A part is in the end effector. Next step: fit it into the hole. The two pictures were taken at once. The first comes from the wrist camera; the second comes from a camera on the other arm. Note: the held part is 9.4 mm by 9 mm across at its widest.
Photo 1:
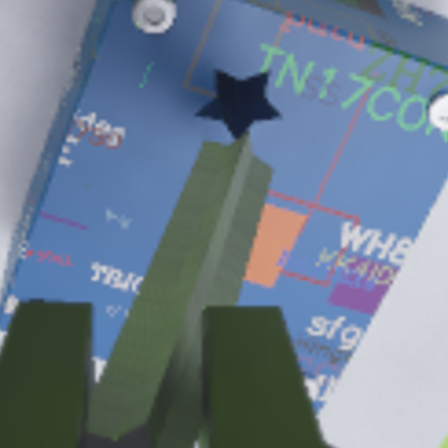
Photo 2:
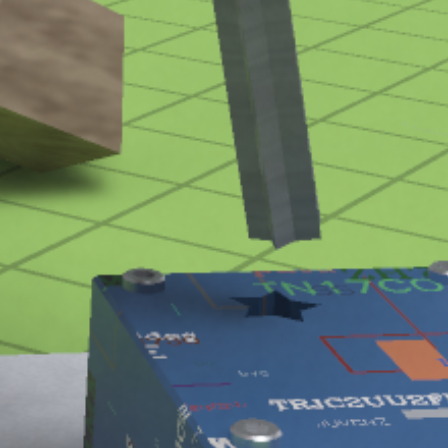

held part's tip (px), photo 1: (234, 164)
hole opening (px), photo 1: (240, 103)
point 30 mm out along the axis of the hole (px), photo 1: (260, 218)
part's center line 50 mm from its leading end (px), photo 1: (151, 396)
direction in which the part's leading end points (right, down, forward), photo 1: [0.22, -0.29, 0.93]
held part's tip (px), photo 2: (288, 233)
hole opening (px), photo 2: (274, 306)
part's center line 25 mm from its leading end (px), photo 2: (260, 42)
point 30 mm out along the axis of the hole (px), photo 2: (291, 76)
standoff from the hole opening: 10.8 mm
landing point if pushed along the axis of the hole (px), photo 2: (282, 316)
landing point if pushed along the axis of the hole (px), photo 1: (229, 126)
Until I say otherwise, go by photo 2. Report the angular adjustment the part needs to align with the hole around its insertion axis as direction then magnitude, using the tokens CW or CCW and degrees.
CW 19
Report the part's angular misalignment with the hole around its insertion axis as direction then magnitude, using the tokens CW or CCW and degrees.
CCW 19
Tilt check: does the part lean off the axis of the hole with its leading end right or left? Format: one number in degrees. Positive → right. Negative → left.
12
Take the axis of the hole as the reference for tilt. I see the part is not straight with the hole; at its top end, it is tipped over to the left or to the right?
It is tipped to the left.
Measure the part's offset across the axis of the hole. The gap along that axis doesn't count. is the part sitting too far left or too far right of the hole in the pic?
too far right
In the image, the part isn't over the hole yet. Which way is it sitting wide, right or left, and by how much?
Right, 1.0 mm
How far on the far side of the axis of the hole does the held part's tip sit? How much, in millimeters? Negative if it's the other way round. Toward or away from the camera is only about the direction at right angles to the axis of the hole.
-3.5
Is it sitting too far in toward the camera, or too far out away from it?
Too far in toward the camera
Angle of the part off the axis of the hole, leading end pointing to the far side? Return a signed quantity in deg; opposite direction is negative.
5
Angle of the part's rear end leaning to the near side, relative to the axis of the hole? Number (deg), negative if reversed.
5
